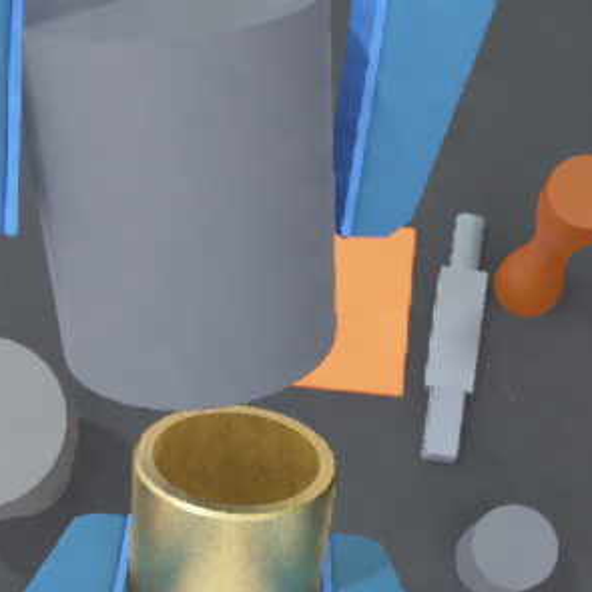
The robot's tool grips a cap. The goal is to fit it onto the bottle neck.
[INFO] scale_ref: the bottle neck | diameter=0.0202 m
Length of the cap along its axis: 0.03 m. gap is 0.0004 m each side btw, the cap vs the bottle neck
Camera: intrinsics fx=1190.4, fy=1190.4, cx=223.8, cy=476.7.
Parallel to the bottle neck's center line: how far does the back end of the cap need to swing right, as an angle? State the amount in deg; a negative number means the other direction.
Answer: 8

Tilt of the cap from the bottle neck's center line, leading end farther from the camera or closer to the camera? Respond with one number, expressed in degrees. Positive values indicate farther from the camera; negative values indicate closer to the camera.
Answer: 2

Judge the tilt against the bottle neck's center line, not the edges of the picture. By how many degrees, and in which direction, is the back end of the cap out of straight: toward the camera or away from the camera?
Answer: 2°, toward the camera

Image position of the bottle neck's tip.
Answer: (236, 456)

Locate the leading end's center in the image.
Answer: (200, 338)

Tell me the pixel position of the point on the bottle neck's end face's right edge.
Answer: (334, 464)

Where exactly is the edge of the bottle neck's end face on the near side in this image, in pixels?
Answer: (233, 513)

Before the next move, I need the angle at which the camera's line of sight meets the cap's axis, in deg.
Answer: 61 degrees

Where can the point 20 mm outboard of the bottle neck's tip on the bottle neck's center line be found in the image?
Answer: (254, 268)

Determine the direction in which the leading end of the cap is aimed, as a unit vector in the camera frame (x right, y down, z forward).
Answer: [0.07, 0.80, 0.59]

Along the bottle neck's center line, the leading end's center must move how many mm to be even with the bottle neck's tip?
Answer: 12.6 mm

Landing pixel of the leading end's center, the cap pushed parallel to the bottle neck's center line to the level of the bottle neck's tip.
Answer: (192, 452)
